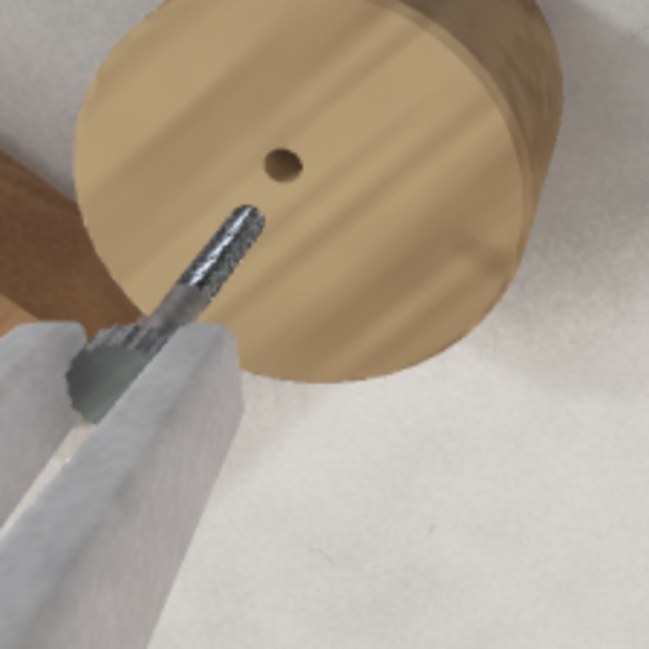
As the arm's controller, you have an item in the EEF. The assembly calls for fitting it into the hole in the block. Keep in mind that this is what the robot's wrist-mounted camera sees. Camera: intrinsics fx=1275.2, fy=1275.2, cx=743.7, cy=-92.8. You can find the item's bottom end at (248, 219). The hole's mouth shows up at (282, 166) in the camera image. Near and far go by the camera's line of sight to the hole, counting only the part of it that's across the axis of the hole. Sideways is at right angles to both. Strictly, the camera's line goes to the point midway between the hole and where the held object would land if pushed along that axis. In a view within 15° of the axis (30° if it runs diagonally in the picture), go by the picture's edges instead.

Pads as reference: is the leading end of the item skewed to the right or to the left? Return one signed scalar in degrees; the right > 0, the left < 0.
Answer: 0

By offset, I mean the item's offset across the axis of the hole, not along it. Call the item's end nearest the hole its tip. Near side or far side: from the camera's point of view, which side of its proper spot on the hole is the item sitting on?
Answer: Near side

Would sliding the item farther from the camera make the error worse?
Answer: No
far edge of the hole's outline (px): (273, 179)
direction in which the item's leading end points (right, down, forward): [0.02, -0.28, 0.96]
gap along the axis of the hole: 13.3 mm
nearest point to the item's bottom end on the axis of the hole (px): (229, 241)
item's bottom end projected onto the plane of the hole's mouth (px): (300, 146)
